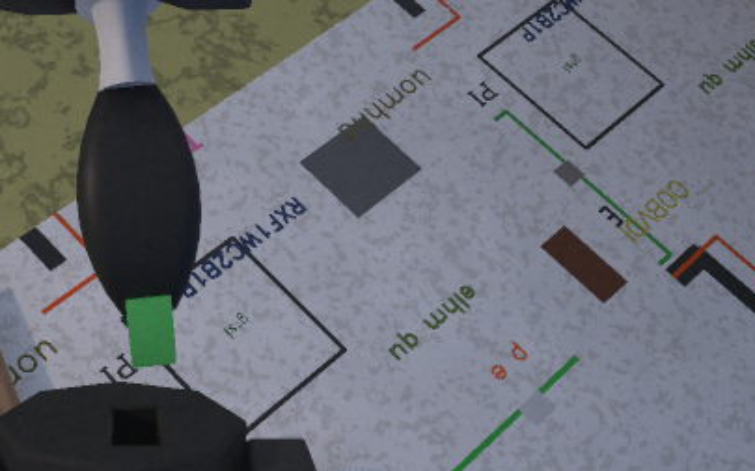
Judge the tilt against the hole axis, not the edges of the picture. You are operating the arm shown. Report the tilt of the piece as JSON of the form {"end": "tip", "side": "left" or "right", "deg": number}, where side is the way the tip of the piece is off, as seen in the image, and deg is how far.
{"end": "tip", "side": "right", "deg": 6}
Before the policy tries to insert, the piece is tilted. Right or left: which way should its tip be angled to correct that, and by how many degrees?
Left, 6 degrees
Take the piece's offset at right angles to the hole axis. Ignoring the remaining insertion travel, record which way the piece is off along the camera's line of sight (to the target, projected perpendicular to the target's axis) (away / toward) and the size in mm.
Away, 7.4 mm
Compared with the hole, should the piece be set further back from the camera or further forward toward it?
Further forward
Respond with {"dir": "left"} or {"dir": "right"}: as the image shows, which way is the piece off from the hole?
{"dir": "right"}
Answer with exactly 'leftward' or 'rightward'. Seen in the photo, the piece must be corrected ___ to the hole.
leftward
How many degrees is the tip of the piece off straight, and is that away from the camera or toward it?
4°, toward the camera
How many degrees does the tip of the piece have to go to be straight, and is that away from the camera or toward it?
4°, away from the camera
